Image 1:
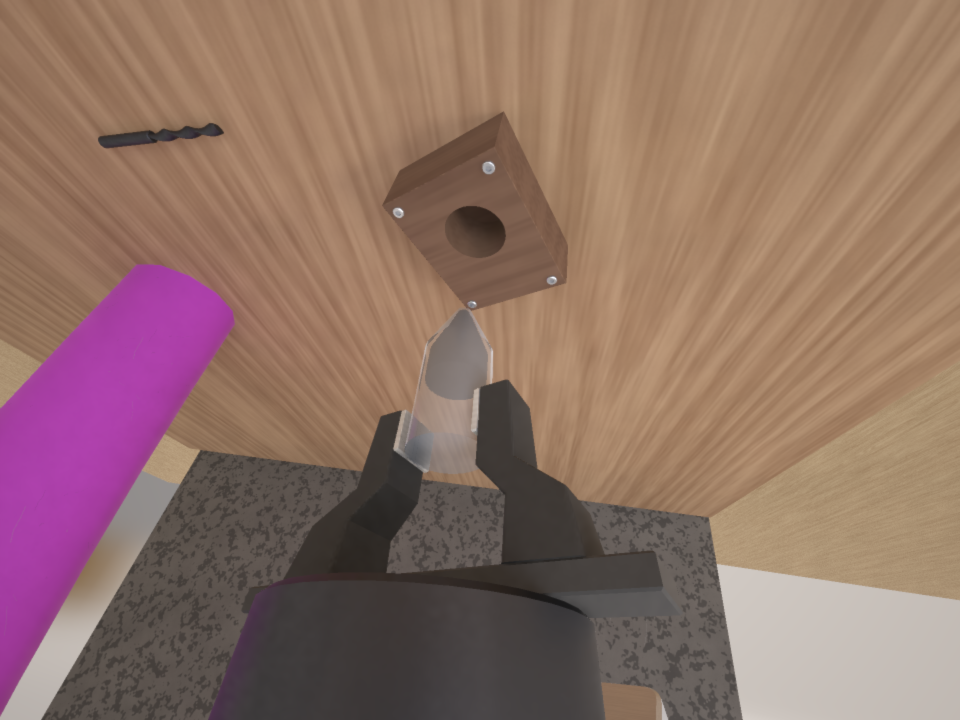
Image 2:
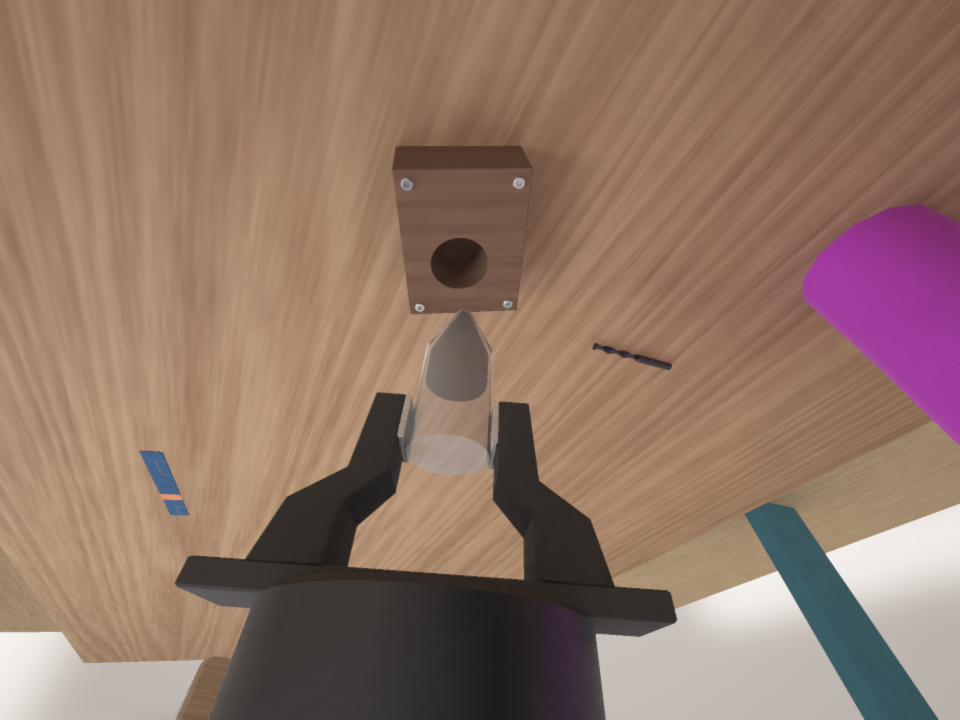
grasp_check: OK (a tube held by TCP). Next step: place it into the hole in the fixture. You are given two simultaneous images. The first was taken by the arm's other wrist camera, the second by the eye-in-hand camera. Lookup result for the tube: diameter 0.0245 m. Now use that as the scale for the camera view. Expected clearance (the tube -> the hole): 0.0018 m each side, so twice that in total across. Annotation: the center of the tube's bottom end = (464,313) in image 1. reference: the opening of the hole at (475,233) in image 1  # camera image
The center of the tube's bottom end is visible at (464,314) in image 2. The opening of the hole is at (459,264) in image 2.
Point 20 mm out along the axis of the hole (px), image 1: (467,263)
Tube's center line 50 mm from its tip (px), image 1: (450,419)
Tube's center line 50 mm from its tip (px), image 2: (451,421)
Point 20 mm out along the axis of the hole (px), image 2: (462,288)
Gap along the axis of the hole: 44.9 mm
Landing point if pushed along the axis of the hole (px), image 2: (458,256)
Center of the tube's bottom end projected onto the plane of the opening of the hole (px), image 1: (481,240)

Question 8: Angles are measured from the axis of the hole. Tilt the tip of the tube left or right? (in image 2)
Left

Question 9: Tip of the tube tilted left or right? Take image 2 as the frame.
Right

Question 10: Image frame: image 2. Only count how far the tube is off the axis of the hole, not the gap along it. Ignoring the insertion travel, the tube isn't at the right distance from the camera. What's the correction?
Move it farther from the camera.

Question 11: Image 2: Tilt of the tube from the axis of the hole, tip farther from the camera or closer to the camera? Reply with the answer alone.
Closer

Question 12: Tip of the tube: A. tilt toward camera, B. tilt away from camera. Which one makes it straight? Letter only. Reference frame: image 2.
B
